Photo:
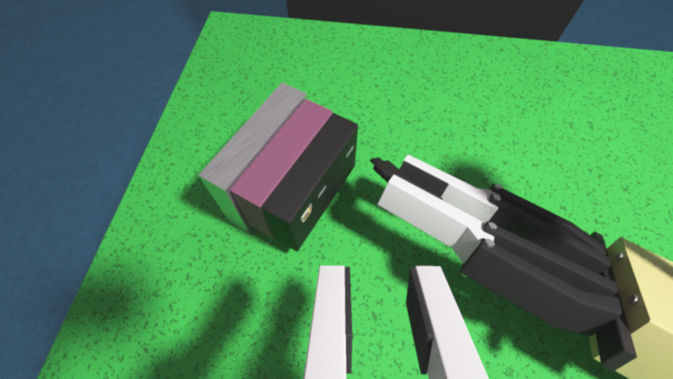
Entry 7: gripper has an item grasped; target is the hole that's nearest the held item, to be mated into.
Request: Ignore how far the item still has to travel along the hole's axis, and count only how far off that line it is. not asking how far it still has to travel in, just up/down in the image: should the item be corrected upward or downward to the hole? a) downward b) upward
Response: a
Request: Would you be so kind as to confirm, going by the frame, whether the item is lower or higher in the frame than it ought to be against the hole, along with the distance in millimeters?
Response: Higher, 2.5 mm
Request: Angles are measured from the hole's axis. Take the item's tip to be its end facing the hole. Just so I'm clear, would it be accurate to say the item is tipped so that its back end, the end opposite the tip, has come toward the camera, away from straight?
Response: Yes
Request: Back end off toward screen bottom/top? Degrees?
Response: Toward screen bottom, 12°
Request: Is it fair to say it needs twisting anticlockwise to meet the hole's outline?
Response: Yes
